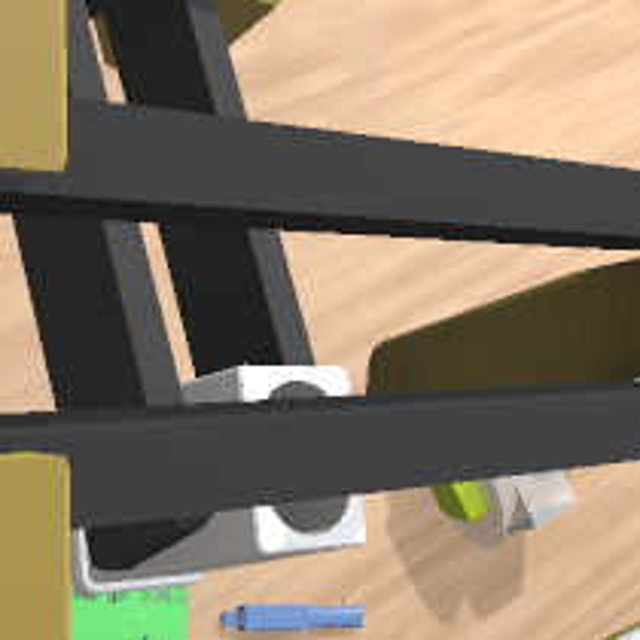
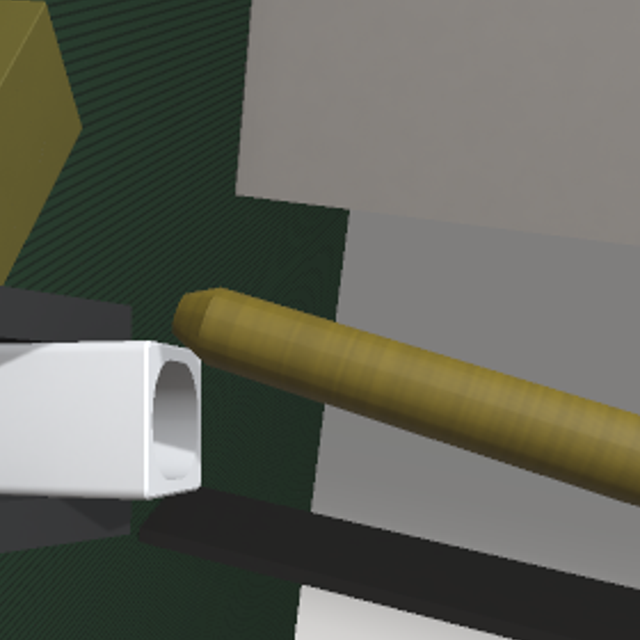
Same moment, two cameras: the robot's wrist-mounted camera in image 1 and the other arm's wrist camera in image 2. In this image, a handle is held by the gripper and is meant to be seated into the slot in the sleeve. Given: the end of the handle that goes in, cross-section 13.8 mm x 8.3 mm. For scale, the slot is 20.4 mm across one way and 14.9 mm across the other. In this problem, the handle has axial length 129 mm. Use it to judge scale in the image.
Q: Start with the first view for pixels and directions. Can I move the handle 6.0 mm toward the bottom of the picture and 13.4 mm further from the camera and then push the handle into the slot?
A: Not yet. That move goes the wrong way. Swing the handle's rear end 18.9 degrees further from the camera, pivoting on its leading end. Roll it 8.5 degrees anticlockwise, as seen from its rear end. Shift the handle 6.0 mm toward the bottom of the picture and 13.4 mm nearer to the camera. Then guide it straight in.
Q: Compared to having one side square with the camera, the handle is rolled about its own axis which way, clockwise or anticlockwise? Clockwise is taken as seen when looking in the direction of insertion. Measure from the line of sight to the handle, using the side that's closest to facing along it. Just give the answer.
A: Clockwise
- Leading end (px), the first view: [383, 392]
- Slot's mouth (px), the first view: [305, 457]
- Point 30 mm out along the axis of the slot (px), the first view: [474, 419]
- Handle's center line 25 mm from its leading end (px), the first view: [471, 366]
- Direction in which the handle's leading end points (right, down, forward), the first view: [-0.55, 0.14, 0.82]
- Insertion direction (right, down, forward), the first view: [-0.78, 0.18, 0.60]
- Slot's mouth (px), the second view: [176, 420]
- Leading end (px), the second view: [183, 317]
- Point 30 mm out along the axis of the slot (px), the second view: [427, 421]
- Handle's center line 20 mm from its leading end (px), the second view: [348, 369]
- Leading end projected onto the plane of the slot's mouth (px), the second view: [158, 318]
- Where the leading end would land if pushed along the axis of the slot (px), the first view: [367, 396]
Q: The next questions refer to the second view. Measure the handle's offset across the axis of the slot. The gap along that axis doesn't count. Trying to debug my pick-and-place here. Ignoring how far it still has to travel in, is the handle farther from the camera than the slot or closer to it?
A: Closer
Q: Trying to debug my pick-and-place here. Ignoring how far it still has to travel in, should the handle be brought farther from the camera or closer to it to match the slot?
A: Farther
